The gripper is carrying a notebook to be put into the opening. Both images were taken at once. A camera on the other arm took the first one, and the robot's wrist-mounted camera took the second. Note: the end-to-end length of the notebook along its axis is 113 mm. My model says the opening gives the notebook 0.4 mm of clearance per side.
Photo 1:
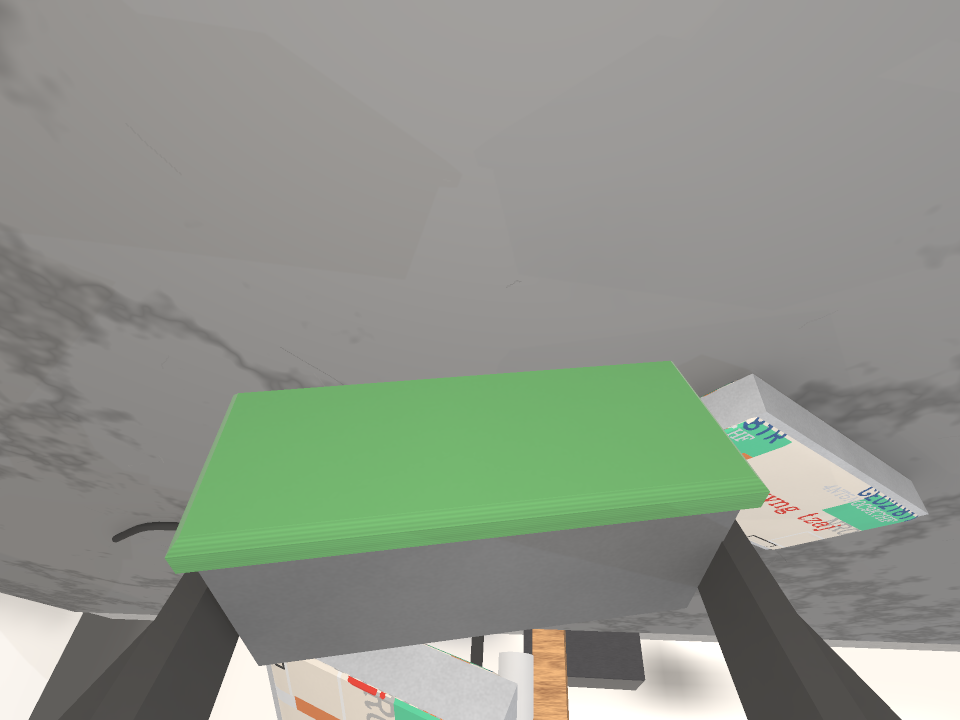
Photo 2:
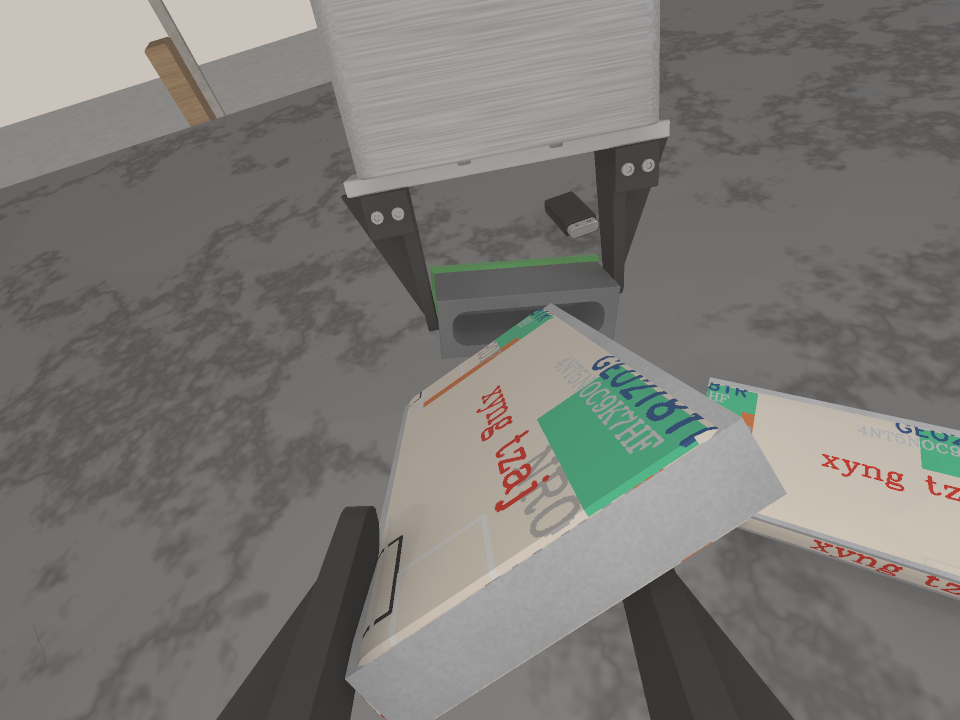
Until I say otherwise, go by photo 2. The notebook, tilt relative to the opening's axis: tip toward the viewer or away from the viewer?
away
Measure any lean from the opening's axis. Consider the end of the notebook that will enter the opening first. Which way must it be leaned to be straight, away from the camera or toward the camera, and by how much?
Toward the camera, 17°
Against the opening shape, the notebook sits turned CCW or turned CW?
CCW
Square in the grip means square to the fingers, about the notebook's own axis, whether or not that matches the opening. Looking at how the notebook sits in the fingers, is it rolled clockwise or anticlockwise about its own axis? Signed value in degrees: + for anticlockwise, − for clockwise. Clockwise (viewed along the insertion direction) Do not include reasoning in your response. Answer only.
33
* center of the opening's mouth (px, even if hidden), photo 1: (474, 564)
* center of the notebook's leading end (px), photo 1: (379, 655)
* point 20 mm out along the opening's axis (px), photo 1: (473, 612)
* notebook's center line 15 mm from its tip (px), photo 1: (383, 699)
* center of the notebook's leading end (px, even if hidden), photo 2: (486, 370)
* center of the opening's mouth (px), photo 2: (529, 323)
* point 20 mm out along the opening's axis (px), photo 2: (539, 346)
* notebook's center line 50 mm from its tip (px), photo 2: (503, 420)
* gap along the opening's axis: 34.4 mm
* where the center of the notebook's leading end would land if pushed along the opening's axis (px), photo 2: (476, 327)
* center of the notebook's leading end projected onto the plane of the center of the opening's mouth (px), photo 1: (359, 580)
